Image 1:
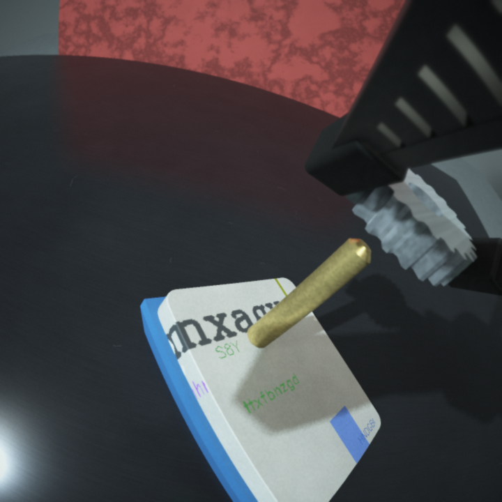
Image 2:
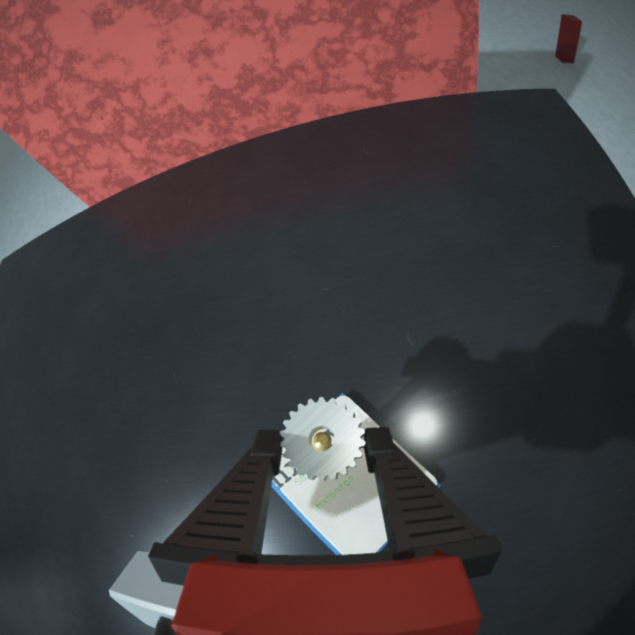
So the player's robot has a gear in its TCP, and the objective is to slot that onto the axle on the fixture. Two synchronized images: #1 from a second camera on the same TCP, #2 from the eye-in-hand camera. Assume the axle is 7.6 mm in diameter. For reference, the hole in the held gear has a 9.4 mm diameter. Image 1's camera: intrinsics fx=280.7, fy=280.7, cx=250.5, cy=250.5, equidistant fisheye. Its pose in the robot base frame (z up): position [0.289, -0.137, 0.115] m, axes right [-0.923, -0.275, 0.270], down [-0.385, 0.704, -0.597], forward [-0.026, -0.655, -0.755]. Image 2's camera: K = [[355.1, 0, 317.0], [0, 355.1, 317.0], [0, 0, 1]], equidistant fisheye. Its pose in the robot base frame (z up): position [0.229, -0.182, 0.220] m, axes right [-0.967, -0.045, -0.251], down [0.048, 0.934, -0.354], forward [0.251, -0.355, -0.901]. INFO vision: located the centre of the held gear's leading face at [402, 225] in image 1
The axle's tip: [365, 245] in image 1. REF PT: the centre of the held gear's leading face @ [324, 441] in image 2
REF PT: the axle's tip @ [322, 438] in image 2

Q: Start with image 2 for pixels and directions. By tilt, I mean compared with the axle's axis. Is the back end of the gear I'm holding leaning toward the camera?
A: Yes.

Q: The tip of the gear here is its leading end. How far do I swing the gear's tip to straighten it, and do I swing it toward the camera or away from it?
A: 12.4°, toward the camera

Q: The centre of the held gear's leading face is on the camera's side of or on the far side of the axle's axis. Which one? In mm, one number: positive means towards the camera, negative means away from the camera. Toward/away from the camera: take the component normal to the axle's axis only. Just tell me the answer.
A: 4.1

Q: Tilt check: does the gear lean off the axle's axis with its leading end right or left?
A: right

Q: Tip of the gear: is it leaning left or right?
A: Right.
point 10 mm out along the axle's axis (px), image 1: [396, 215]
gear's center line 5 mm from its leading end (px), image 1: [417, 208]
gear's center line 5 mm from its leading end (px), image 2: [322, 439]
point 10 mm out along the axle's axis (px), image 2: [324, 430]
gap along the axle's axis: 9.8 mm
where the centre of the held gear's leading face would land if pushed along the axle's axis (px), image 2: [322, 448]
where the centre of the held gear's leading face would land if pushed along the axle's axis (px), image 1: [369, 255]

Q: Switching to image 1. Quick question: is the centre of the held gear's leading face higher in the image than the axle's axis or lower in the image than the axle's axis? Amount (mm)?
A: lower, 2.4 mm

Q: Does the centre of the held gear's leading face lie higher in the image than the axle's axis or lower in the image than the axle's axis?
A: lower

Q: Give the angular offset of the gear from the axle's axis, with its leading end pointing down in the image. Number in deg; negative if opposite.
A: 3.2

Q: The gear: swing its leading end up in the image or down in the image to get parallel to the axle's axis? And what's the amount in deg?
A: up, 3.2°
